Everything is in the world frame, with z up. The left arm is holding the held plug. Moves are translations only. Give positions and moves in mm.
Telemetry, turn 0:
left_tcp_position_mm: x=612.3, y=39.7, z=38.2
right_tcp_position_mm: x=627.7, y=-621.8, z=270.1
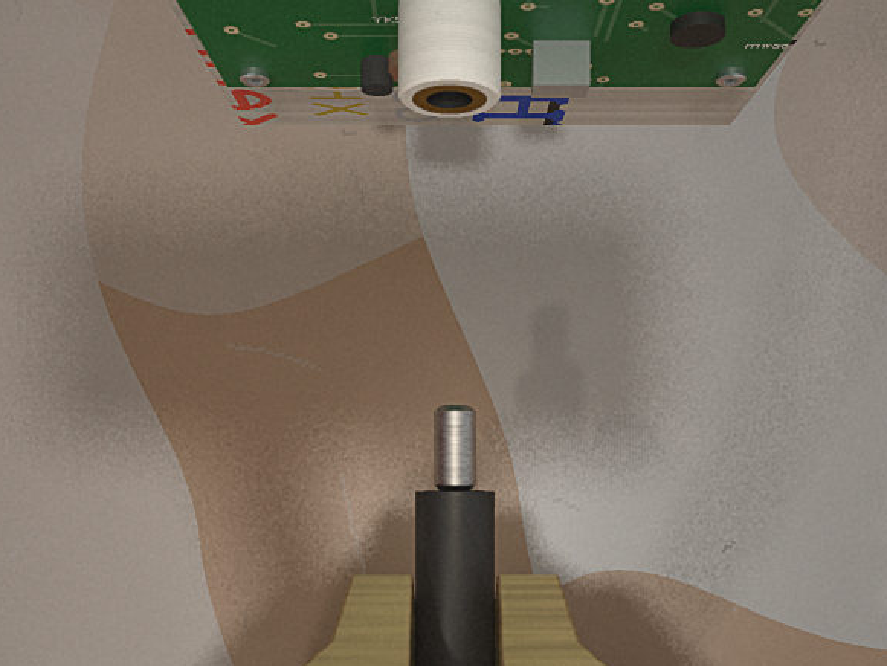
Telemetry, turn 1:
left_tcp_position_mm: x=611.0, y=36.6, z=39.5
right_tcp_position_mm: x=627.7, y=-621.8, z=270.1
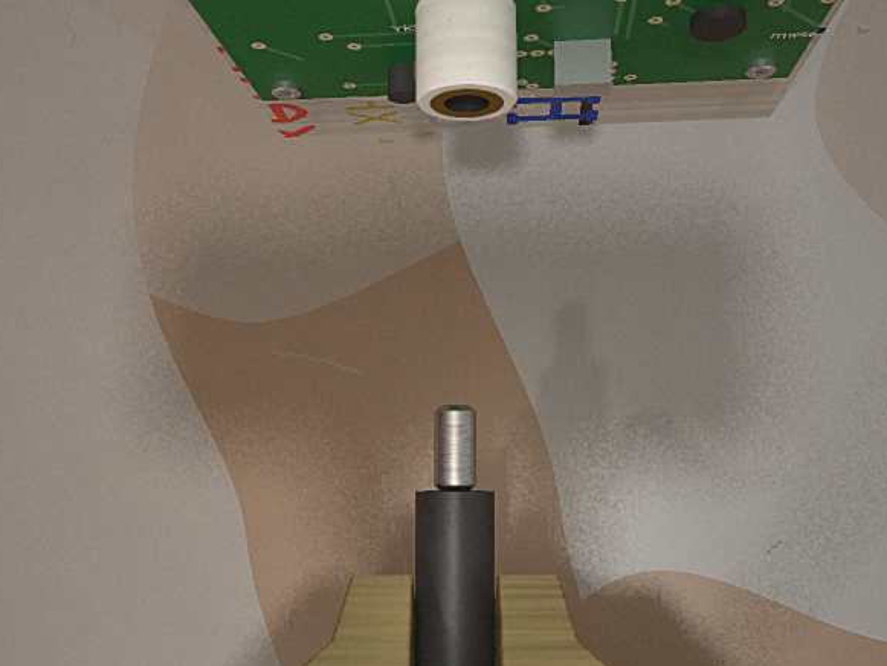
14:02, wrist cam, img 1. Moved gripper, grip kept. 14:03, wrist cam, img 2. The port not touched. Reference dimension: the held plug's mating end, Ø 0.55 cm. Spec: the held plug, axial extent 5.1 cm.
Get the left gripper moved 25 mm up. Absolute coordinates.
x=611.0, y=36.6, z=64.5
